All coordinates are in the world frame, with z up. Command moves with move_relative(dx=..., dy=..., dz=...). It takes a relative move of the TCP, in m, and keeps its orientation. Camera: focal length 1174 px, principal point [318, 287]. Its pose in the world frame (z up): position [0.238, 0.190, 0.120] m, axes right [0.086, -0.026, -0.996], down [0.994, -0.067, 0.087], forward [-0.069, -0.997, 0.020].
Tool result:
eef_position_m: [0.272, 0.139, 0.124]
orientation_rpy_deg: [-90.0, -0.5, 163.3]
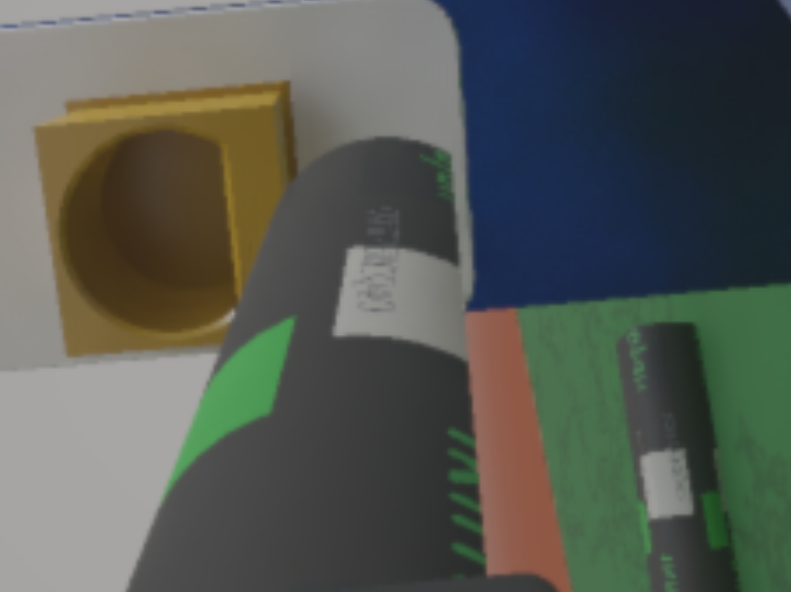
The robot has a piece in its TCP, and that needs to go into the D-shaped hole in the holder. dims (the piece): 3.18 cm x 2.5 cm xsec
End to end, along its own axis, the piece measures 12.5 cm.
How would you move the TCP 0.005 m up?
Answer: move_relative(dx=0.000, dy=0.000, dz=0.005)
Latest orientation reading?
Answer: [-90.0, -0.5, 163.3]
